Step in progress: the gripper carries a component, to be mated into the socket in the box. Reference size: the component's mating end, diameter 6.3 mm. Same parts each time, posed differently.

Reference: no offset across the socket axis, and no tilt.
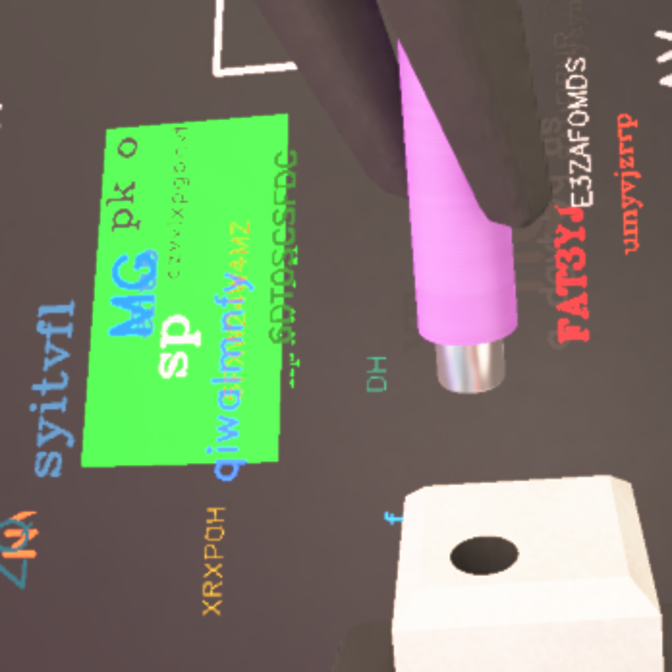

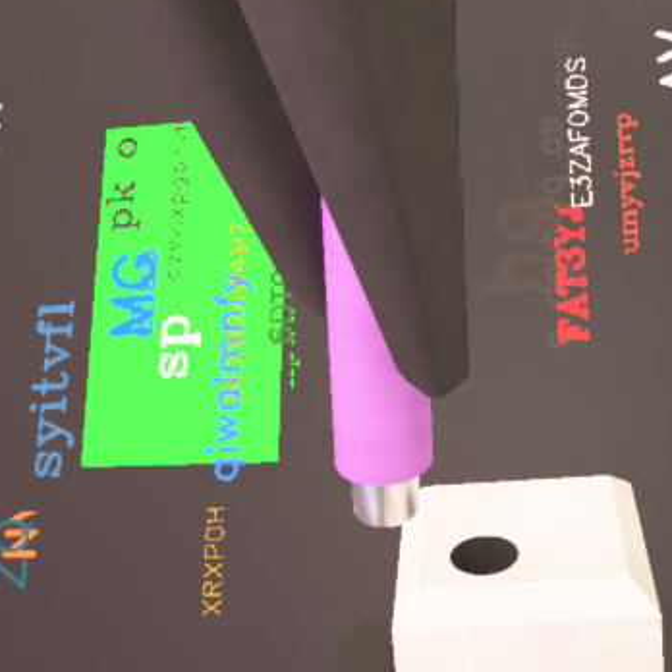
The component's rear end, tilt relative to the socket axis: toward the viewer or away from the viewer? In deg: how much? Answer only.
2.4 degrees toward
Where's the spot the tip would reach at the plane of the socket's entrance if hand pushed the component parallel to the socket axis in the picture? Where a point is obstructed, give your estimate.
(391, 564)

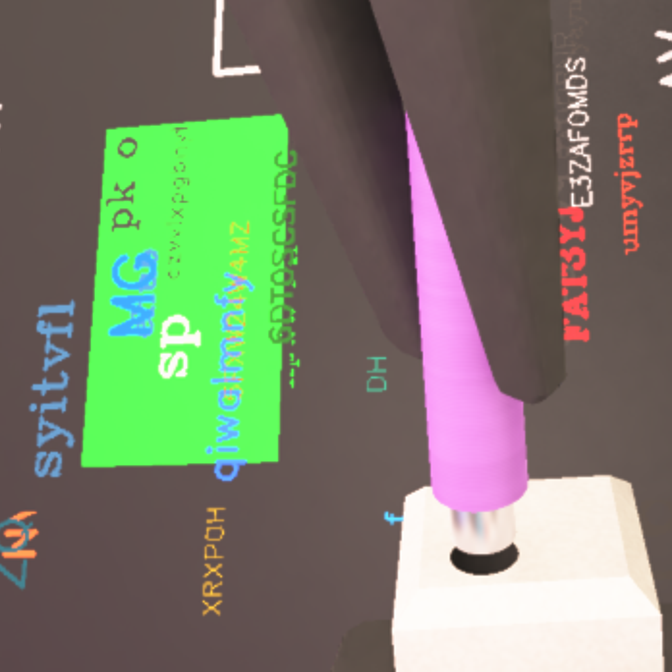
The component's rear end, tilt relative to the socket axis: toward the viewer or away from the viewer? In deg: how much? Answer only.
0.0 degrees
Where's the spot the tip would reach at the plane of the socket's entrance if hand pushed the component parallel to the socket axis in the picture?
(484, 555)

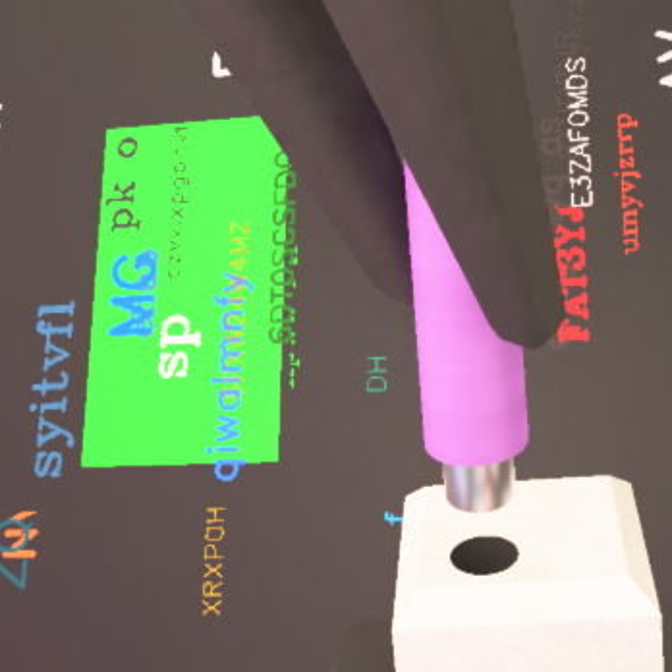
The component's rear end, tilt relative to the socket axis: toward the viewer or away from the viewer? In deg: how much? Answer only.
0.0 degrees
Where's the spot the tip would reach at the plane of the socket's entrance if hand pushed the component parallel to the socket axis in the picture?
(487, 600)

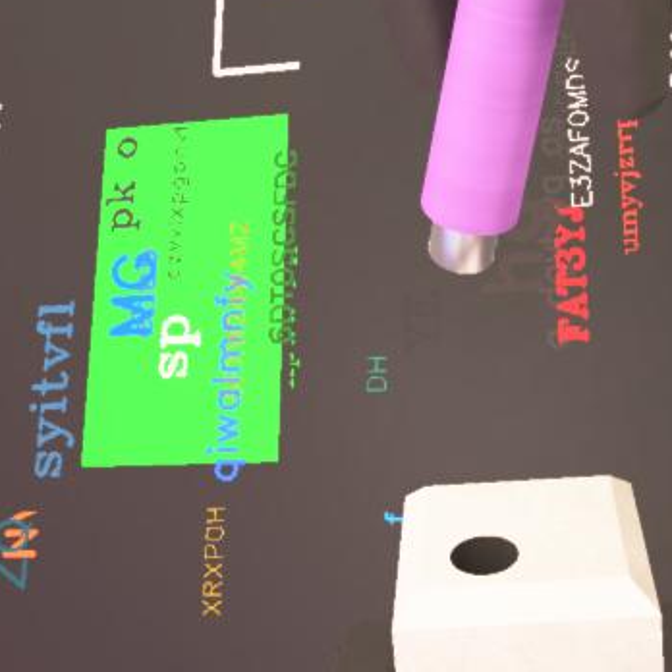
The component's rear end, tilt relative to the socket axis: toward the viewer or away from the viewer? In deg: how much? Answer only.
14.9 degrees toward
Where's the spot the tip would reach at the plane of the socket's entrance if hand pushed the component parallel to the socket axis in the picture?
(479, 529)

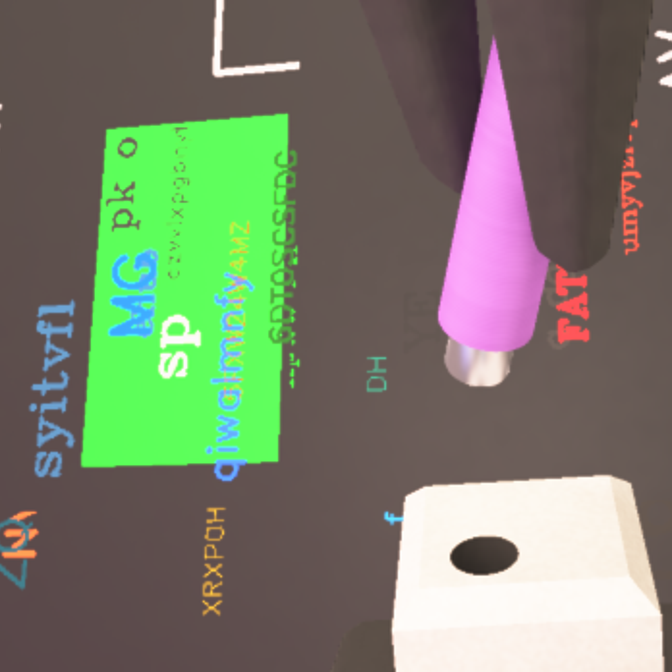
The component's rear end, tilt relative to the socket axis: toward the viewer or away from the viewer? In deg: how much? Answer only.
13.5 degrees toward
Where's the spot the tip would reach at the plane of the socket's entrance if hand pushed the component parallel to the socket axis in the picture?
(487, 530)

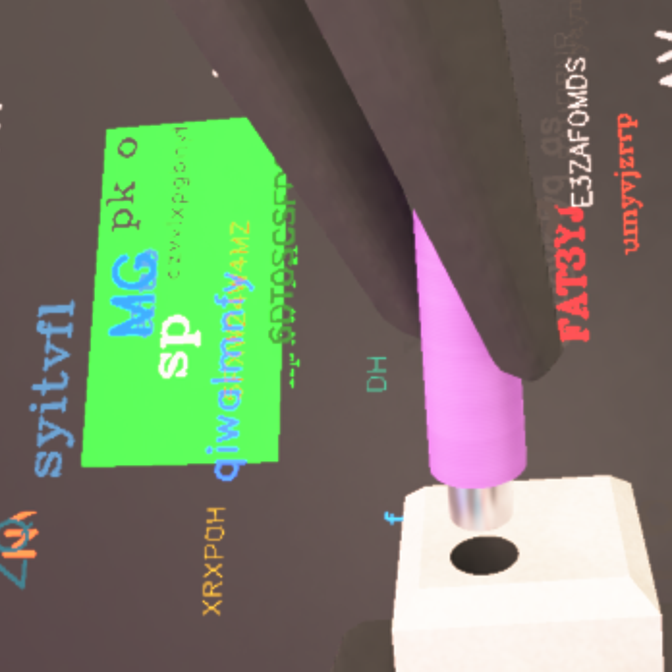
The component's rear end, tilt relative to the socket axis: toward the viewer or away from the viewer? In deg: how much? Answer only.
0.1 degrees away
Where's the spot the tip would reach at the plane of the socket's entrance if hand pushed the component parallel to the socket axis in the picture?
(484, 554)
